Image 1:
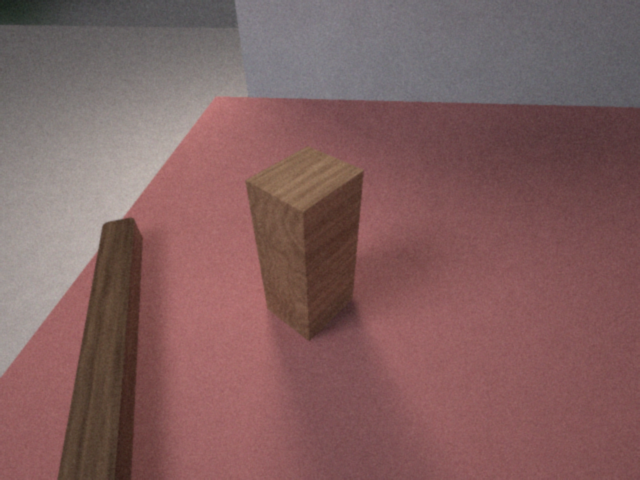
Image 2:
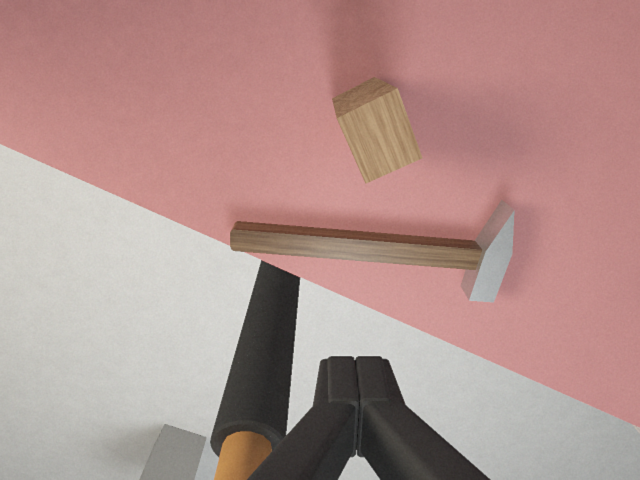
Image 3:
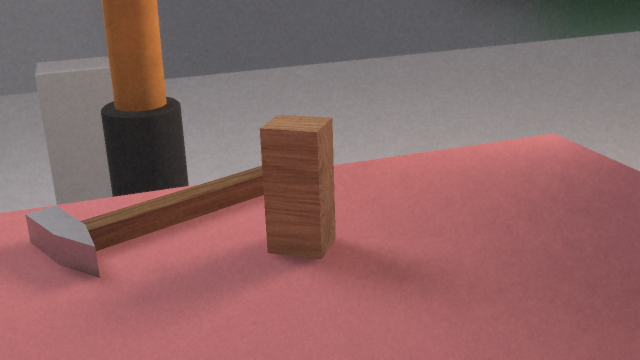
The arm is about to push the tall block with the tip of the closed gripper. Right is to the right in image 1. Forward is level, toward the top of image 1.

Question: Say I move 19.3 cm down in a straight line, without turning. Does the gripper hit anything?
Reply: No
